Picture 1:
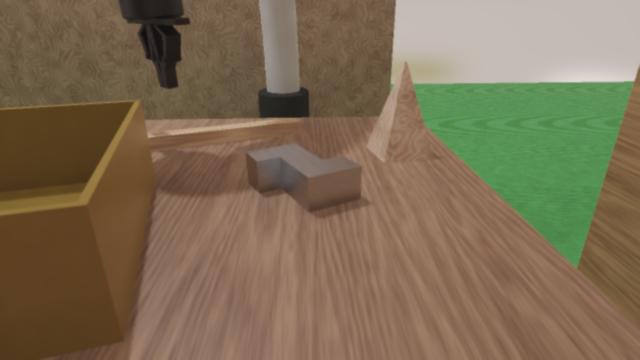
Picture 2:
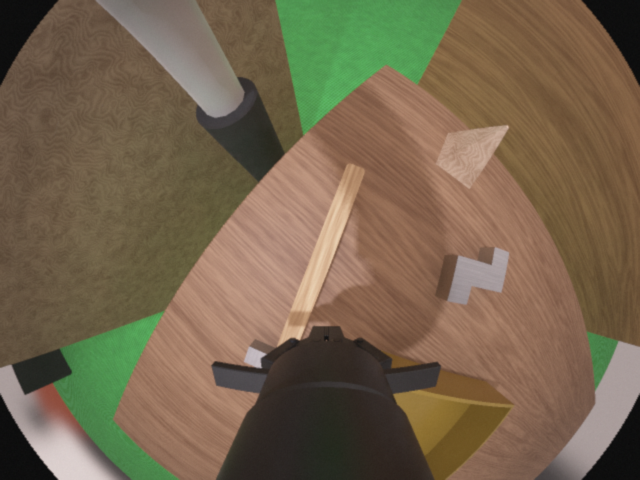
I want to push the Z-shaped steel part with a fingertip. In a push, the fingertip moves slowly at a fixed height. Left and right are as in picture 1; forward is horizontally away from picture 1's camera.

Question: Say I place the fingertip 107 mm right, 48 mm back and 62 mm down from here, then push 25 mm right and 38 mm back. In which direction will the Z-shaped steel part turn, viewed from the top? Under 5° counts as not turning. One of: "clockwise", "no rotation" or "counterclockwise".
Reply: no rotation
